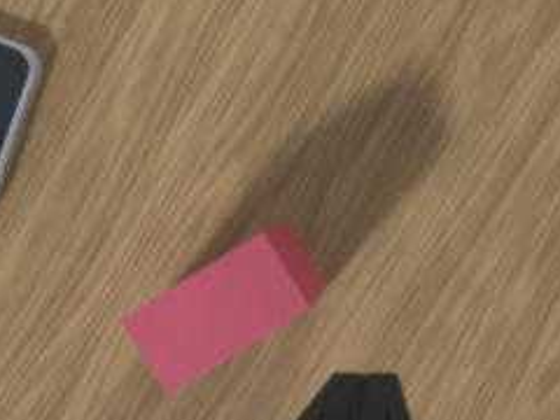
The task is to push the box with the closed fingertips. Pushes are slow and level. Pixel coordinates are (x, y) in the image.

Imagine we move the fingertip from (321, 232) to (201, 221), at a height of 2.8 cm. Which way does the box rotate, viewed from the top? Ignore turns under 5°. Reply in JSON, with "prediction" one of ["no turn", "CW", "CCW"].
{"prediction": "CCW"}
